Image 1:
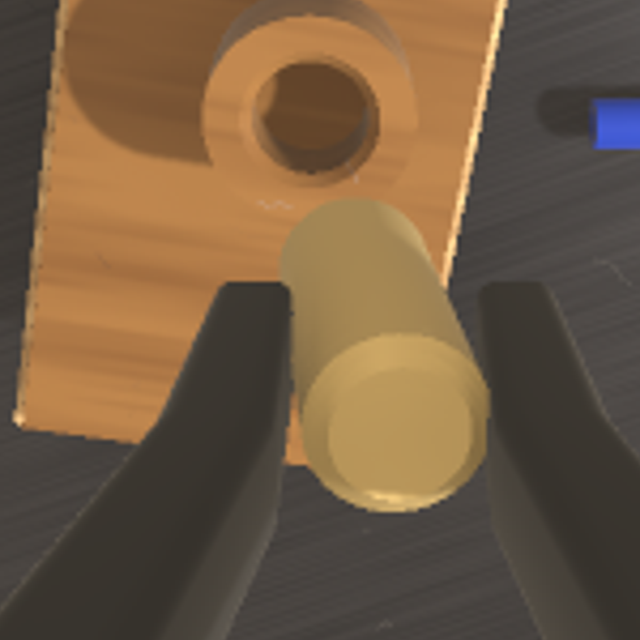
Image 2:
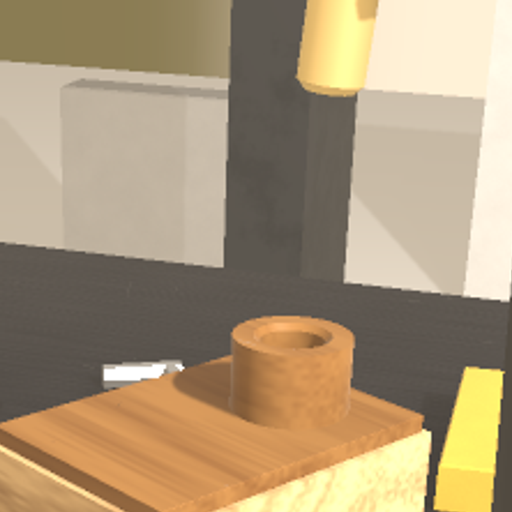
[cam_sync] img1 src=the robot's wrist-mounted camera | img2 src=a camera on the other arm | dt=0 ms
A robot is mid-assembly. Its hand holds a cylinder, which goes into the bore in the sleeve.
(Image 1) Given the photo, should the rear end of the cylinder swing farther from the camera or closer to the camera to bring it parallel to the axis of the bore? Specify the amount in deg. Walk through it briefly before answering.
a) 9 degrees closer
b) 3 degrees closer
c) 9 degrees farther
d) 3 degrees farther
If it were straight, the cylinder would be seen about 22° from end-on
It's seen about 19° from end-on
Its rear end leans 22 - 19 = 3° closer to the camera, so its tip points farther from the camera
Answer: d
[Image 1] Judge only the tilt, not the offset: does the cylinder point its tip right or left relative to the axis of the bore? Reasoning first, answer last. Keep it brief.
Tip at (351, 263)
30 mm back along its center line: (383, 374)
If it were straight, that would be at (357, 394)
The difference has a component of 26.0 px right
At about 11.8 px/mm, that's 26.0 / 11.8 = 2.2 mm
Its rear end leans asin(2.2 / 30) = 4° that way, so its tip points left
Answer: left
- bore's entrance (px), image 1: (310, 121)
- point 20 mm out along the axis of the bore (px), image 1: (308, 167)
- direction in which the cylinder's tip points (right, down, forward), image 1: [-0.14, -0.30, 0.94]
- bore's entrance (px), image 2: (292, 335)
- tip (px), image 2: (329, 90)
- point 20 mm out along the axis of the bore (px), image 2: (297, 253)
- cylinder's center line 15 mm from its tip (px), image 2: (340, 19)
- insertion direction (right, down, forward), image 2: [-0.02, 0.88, 0.47]
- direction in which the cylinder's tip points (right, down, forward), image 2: [-0.11, 0.88, 0.46]
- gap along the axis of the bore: 57.3 mm
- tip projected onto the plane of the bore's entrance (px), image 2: (313, 337)
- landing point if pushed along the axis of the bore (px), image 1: (345, 108)
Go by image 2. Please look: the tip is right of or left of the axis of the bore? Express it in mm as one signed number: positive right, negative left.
5.0
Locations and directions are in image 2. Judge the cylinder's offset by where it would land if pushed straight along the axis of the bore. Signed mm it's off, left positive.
-5.0 mm
